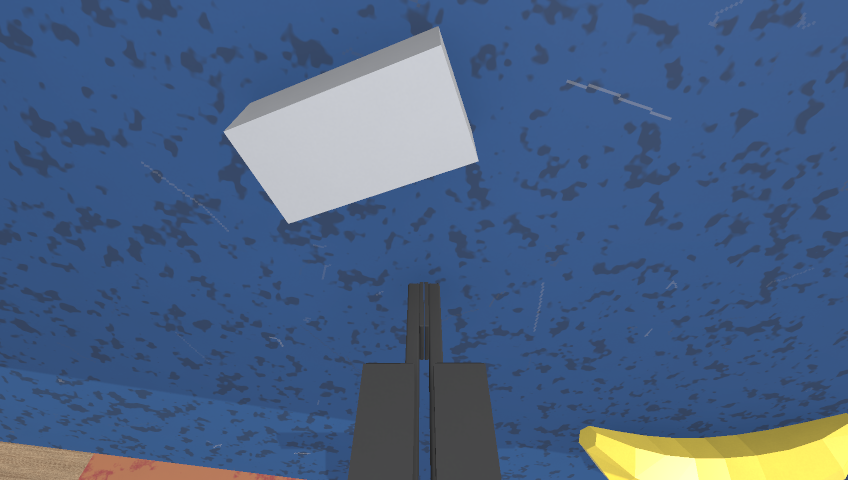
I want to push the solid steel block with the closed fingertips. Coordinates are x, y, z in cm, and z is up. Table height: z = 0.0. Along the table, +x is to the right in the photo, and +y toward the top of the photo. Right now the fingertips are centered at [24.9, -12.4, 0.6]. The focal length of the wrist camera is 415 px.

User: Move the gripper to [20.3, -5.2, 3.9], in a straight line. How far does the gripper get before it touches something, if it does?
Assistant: All the way
